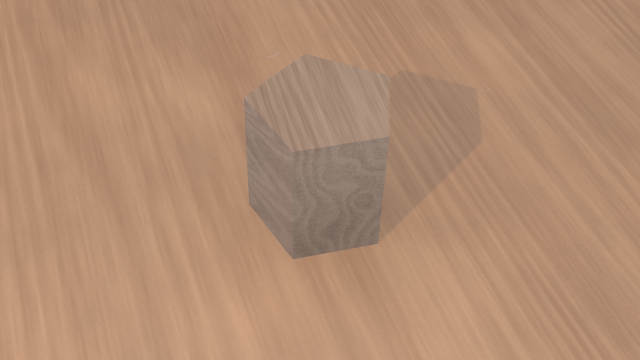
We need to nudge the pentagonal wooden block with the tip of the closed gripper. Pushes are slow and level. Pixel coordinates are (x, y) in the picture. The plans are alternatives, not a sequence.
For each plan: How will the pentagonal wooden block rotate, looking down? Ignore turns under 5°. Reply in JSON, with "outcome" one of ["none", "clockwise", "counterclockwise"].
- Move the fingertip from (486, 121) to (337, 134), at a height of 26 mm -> {"outcome": "counterclockwise"}
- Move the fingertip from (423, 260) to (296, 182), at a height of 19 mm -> {"outcome": "clockwise"}
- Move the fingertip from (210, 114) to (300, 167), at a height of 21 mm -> {"outcome": "counterclockwise"}
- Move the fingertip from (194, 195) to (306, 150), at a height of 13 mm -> {"outcome": "clockwise"}
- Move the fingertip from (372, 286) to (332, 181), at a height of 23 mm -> {"outcome": "none"}
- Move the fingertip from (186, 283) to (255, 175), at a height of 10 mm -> {"outcome": "clockwise"}
